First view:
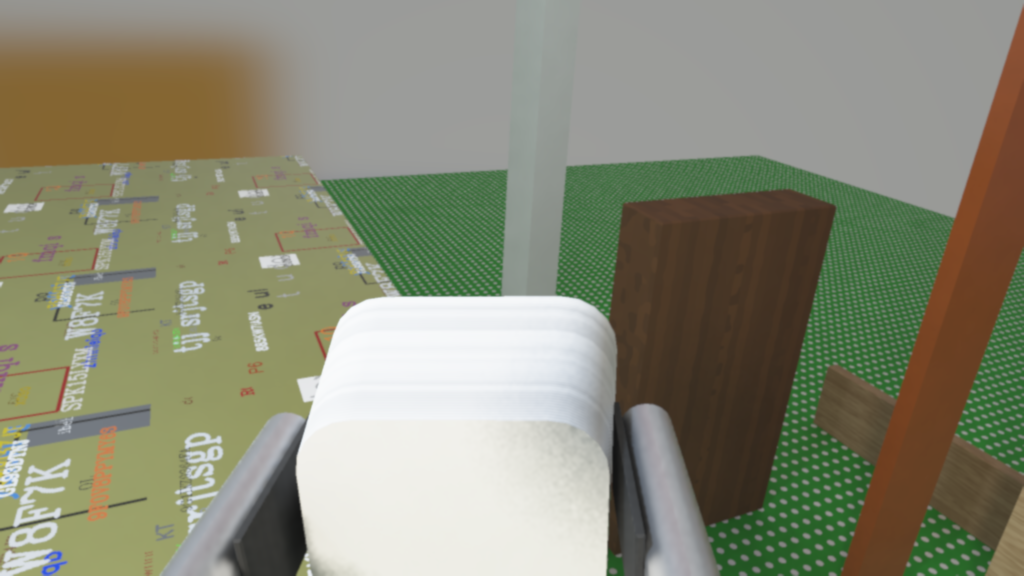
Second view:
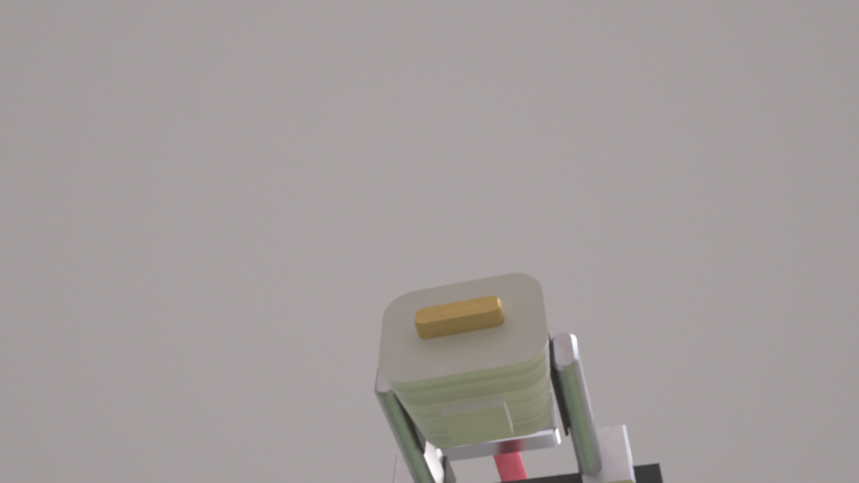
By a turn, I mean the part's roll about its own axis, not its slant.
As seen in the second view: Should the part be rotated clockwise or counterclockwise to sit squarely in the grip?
clockwise
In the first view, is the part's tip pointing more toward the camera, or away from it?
away
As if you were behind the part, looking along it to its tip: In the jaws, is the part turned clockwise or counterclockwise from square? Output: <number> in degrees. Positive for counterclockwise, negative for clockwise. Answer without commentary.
-2
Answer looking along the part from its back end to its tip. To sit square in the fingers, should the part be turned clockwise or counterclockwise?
counterclockwise
